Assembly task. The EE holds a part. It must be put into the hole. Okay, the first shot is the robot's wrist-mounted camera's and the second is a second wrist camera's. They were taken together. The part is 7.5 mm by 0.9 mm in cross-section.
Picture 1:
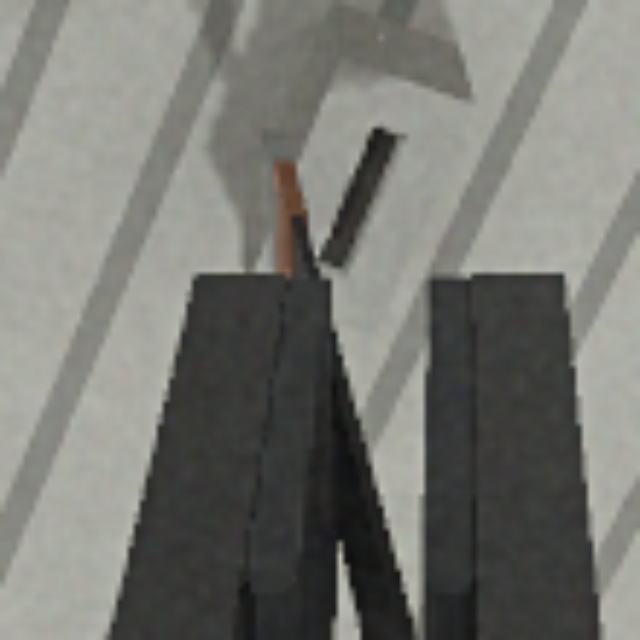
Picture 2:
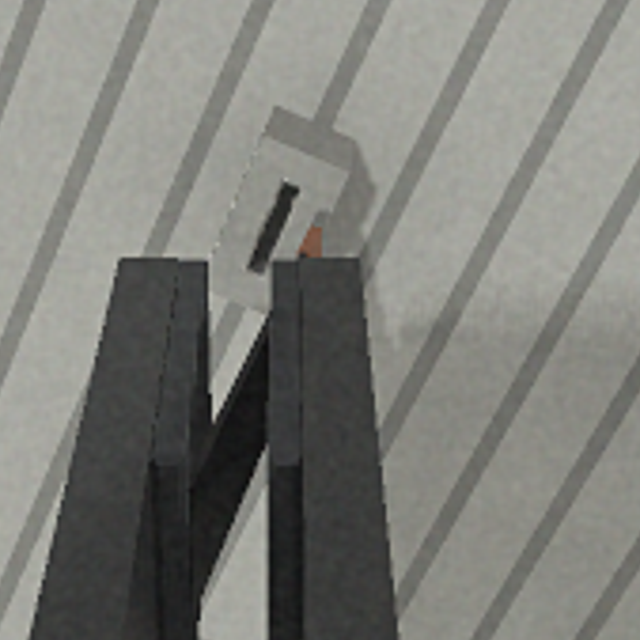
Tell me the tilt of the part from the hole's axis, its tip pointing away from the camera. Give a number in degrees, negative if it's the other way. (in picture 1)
-2
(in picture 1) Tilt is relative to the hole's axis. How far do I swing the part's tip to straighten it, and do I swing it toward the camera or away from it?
2°, away from the camera
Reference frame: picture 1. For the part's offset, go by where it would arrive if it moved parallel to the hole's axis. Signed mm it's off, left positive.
4 mm
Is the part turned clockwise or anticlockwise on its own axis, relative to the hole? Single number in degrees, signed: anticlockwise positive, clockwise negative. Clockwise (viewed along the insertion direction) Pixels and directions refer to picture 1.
22
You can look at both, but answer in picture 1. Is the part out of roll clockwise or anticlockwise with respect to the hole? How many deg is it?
22° anticlockwise
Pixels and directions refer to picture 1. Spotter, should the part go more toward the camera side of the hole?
No
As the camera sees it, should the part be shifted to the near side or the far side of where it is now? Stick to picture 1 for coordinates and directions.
the far side
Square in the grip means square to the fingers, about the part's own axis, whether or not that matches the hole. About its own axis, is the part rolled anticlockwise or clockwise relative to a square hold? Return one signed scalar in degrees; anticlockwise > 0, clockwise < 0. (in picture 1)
0
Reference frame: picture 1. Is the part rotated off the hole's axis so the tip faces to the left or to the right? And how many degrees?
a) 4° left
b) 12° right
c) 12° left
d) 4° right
a
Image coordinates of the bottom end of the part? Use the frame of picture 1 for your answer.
(277, 195)
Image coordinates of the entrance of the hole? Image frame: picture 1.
(358, 201)
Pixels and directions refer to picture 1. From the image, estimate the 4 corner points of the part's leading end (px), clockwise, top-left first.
(265, 127), (284, 126), (288, 261), (270, 263)
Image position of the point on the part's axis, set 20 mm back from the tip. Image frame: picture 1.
(326, 393)
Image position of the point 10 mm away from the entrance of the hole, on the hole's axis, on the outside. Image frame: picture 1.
(371, 285)
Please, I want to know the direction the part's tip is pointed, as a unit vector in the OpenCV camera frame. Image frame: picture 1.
[-0.17, -0.48, 0.86]
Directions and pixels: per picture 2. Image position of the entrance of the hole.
(272, 230)
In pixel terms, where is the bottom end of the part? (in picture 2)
(323, 256)
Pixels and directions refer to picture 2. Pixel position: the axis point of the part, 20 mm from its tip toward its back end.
(279, 352)
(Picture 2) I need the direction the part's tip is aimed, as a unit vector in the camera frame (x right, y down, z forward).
[0.17, -0.35, 0.92]
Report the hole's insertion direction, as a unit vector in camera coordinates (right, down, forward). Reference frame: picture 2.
[0.10, -0.39, 0.92]
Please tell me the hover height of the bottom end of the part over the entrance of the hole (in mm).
2
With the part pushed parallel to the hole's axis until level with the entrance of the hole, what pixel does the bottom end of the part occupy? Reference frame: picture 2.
(325, 248)
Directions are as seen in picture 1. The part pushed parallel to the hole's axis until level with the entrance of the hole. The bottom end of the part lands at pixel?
(275, 180)
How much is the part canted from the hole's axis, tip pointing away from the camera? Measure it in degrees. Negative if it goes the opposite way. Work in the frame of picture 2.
1
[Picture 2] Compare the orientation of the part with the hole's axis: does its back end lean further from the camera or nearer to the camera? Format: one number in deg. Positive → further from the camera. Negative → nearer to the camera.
-1
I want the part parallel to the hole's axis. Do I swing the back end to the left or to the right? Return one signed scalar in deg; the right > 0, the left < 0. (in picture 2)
5
